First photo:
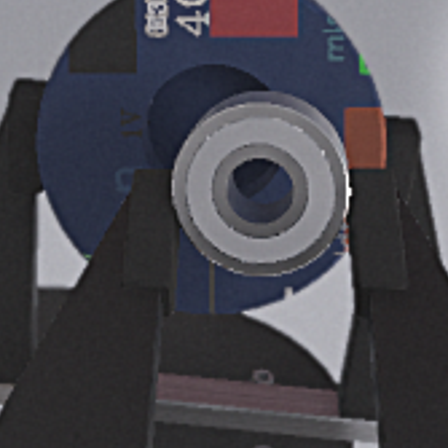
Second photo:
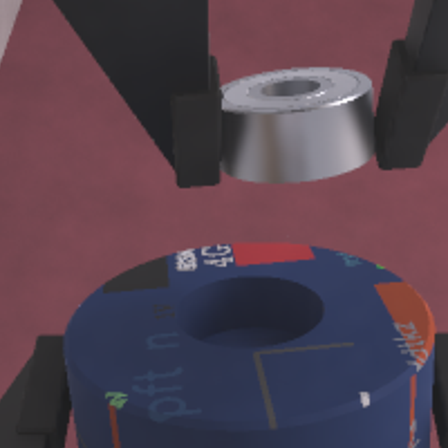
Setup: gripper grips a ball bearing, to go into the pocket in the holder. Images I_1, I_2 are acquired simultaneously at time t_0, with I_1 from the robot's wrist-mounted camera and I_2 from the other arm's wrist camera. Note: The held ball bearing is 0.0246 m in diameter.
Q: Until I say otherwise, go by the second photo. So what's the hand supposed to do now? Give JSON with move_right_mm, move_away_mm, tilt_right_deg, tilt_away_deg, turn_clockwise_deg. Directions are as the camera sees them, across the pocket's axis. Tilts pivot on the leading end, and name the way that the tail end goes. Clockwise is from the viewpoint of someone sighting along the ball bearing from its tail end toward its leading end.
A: {"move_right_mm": -8.5, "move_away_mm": -1.1, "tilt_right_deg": 3, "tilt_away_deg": 1, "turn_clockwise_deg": 0}
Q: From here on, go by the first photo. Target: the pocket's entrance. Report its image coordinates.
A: (213, 136)
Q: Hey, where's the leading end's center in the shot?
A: (264, 172)
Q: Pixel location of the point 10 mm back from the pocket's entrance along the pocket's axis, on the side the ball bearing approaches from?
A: (211, 148)
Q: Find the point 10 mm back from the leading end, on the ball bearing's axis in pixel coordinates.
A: (260, 189)
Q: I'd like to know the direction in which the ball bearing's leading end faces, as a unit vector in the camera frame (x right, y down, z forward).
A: [0.11, -0.13, 0.99]
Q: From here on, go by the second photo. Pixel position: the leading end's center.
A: (295, 154)
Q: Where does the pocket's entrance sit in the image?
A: (249, 309)
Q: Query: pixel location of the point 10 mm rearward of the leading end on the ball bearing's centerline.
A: (290, 92)
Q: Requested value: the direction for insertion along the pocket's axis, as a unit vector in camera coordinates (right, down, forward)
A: [0.07, 0.91, 0.40]
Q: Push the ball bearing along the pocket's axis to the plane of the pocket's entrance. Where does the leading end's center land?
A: (299, 304)
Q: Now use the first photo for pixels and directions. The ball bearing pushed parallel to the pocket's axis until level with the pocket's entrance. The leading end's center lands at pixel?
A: (263, 136)
